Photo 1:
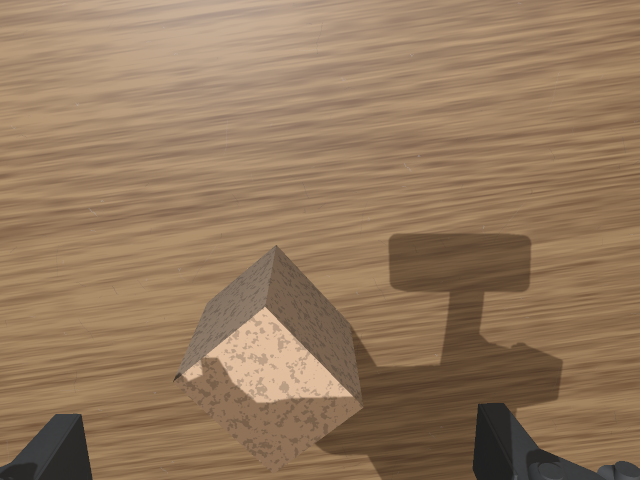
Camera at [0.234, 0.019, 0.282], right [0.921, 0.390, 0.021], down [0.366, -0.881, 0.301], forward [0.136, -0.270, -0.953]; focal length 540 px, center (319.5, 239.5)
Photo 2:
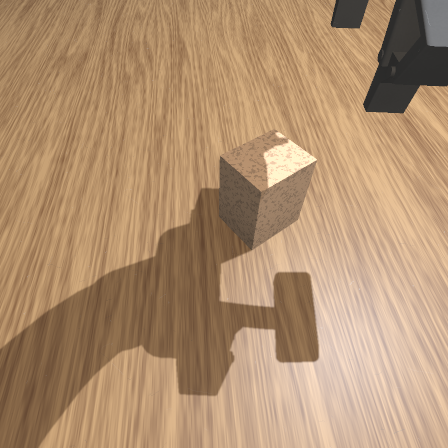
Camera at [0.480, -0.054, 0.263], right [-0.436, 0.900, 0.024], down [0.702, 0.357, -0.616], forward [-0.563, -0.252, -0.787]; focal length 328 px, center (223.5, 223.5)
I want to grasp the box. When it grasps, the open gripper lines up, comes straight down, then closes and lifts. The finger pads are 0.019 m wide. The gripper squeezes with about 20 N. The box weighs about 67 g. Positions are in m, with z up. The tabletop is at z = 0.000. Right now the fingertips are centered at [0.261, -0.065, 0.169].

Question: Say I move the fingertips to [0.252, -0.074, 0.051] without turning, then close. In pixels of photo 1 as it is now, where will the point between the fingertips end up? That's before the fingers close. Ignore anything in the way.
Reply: [267, 283]

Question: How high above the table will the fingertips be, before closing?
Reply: 0.051 m

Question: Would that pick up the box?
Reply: No.
